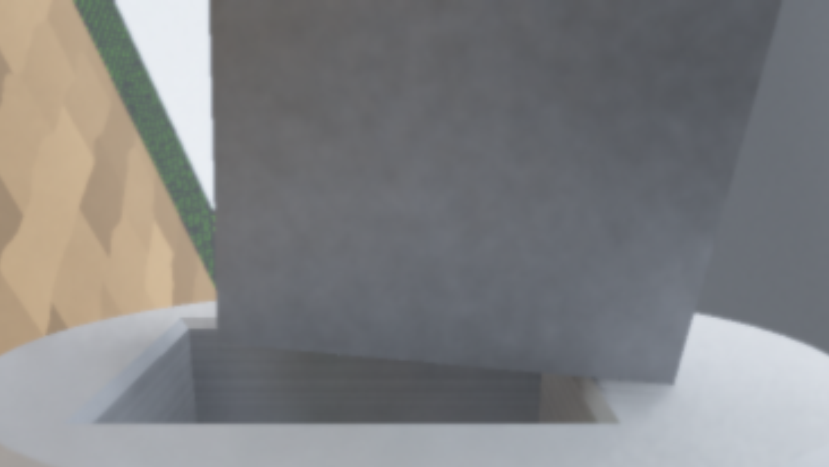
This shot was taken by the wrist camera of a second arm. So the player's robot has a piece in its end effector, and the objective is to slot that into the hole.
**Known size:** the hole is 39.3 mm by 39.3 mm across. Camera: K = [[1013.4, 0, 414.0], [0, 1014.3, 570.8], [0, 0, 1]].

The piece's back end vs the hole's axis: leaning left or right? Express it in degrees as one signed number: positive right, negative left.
5.3

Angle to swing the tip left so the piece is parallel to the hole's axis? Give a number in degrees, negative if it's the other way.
-5.3

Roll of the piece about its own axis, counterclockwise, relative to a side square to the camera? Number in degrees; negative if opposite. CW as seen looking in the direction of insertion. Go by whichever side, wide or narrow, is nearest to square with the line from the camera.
3.3

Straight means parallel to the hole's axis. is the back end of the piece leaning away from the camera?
no

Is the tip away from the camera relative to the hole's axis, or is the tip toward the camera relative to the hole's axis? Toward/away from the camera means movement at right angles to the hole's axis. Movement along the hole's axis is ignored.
Away
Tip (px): (445, 275)
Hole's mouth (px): (356, 360)
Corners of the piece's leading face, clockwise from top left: (273, 192), (610, 225), (674, 385), (217, 343)
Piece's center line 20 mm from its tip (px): (471, 49)
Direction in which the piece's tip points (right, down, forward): [-0.09, 0.78, 0.62]
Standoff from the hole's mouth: 6.4 mm
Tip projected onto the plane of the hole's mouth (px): (444, 341)
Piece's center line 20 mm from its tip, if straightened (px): (448, 44)
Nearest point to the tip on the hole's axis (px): (354, 289)
